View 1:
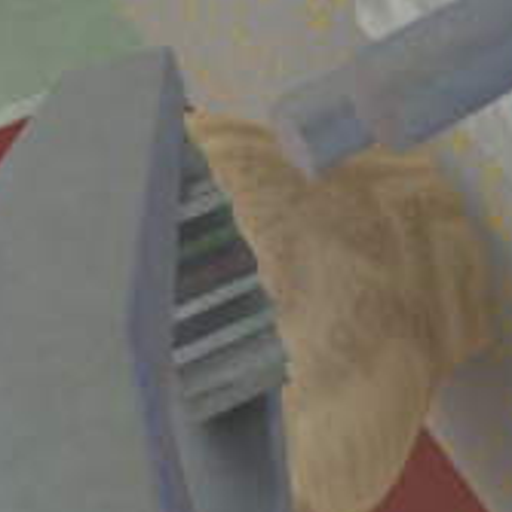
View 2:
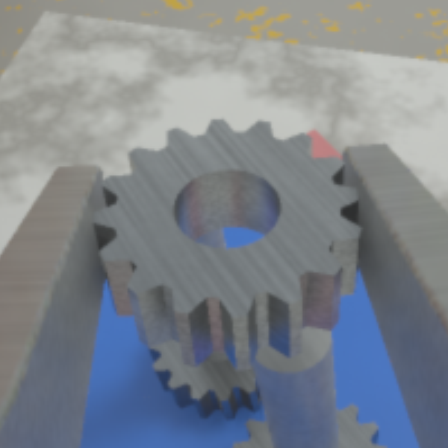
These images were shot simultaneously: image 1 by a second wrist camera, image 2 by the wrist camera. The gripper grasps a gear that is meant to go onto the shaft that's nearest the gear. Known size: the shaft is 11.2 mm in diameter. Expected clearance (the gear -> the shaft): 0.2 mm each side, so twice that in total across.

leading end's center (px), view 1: (225, 247)
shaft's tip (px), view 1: (373, 105)
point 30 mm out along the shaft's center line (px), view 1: (107, 255)
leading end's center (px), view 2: (231, 264)
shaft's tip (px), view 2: (289, 336)
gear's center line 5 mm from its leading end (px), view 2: (229, 236)
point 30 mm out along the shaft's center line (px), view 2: (269, 199)
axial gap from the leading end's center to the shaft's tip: 0.0196 m
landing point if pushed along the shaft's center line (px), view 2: (249, 344)
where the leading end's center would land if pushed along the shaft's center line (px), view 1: (391, 152)
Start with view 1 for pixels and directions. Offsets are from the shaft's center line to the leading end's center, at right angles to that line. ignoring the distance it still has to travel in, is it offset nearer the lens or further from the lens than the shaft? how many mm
further from the lens, 2.2 mm
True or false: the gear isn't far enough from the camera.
False
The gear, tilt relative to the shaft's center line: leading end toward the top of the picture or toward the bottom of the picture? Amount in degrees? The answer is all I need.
down, 6°
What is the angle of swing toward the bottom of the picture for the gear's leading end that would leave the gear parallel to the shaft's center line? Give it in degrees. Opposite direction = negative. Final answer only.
-6
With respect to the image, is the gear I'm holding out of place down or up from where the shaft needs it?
down
